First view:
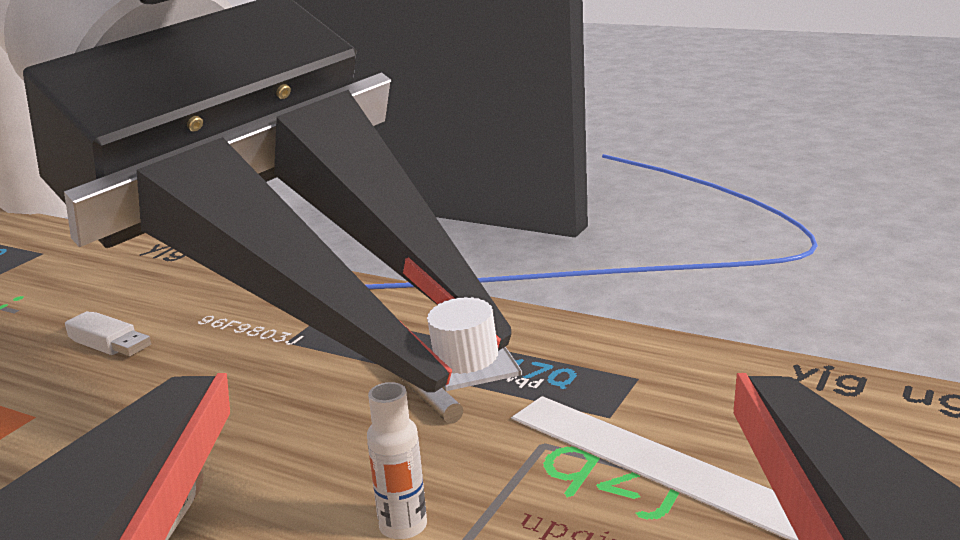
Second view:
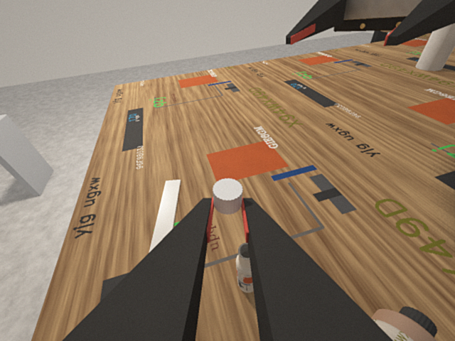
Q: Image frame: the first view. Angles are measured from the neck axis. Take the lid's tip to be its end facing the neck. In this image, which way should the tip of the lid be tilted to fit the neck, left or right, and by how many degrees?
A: Left, 4 degrees
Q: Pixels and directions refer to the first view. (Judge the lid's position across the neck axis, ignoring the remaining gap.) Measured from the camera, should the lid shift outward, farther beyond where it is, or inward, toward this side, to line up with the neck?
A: Outward
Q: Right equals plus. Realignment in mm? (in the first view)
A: -24.5 mm
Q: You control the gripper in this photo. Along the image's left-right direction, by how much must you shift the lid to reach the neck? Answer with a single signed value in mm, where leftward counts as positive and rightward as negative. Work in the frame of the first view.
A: +24.5 mm
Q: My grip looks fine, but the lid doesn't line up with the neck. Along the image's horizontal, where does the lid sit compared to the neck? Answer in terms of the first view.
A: To the right of it.
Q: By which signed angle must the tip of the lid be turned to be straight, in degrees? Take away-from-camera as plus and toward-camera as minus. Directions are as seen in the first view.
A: -2°
